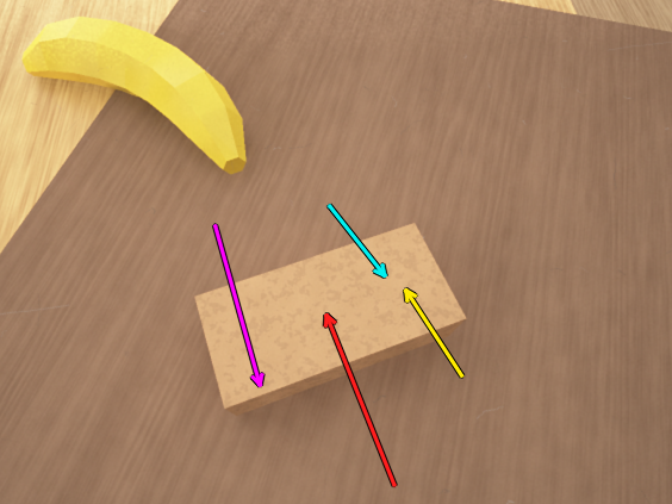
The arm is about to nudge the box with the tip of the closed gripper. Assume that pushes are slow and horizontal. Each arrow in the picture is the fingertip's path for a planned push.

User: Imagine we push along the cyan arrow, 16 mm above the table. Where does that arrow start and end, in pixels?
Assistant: From (329, 205) to (384, 275)

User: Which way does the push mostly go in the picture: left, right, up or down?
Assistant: down

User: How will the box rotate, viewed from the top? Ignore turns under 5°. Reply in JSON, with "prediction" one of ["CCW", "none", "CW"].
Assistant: {"prediction": "CW"}
